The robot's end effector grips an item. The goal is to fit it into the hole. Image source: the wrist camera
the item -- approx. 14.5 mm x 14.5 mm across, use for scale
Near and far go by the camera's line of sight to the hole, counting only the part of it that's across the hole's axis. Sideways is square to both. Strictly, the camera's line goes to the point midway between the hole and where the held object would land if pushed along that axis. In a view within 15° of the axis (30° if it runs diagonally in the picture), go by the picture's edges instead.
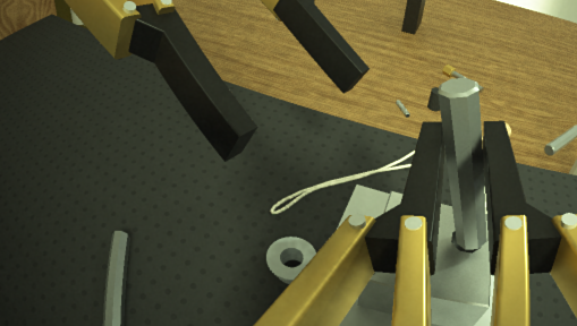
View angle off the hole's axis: 39°

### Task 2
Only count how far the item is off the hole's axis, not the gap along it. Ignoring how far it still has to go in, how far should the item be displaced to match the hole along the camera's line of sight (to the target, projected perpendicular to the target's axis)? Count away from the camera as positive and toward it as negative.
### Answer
+1.4 mm

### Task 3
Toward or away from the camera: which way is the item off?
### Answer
Toward the camera
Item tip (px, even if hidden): [471, 239]
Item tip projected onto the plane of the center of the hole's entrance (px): [469, 243]
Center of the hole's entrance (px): [466, 240]

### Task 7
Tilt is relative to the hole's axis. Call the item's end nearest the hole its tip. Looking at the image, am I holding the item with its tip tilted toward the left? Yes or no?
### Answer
No

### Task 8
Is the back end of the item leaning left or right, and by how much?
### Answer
Left, 19°
